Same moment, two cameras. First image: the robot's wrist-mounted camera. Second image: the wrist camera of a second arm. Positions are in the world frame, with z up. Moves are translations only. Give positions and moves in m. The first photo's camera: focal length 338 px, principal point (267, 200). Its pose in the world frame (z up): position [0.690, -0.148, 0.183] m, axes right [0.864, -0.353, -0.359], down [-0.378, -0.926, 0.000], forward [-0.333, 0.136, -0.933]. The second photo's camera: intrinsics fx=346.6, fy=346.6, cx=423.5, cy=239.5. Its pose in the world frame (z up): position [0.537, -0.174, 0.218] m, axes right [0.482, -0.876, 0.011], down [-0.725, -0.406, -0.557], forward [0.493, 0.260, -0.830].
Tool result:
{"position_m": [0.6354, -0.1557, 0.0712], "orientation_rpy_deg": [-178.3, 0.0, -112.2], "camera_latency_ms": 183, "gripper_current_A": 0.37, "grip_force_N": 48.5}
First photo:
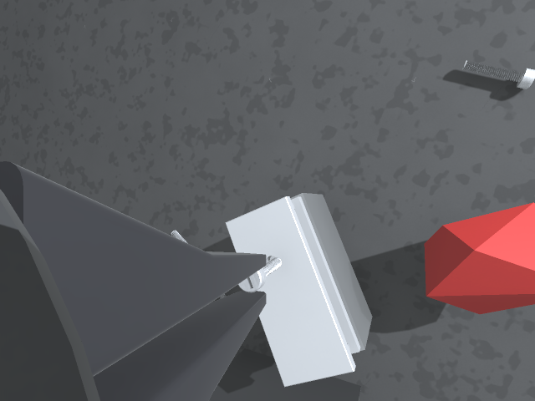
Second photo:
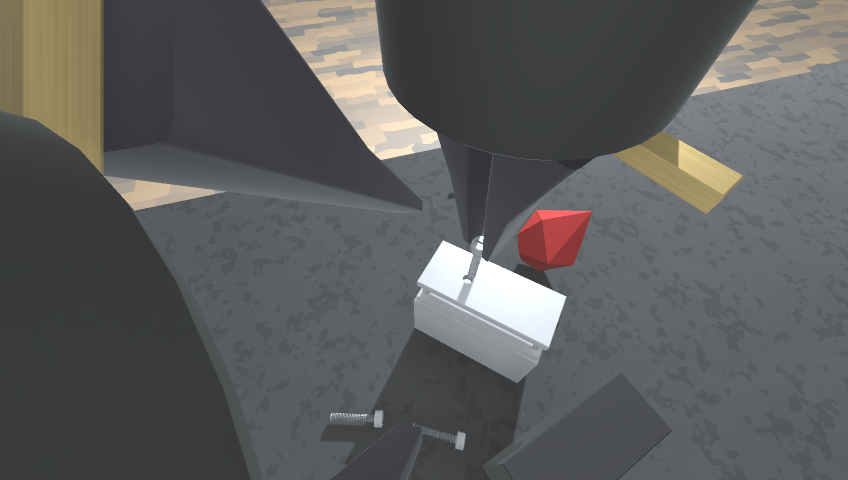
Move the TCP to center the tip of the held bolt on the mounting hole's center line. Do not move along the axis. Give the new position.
[0.6328, -0.1547, 0.0712]
